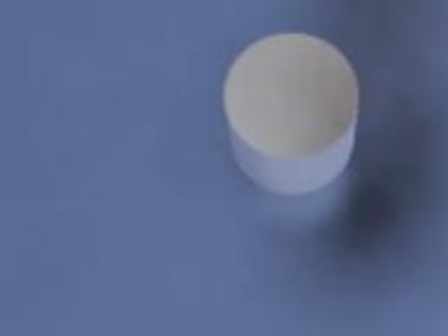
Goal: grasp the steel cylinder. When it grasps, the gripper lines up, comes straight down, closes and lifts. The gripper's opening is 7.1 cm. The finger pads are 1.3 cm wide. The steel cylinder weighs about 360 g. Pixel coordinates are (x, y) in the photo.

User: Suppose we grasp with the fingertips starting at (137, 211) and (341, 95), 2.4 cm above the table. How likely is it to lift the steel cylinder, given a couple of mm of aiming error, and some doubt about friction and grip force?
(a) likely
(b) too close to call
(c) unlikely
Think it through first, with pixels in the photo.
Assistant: Way in: a finger hits the steel cylinder at (336, 62).
Answer: c
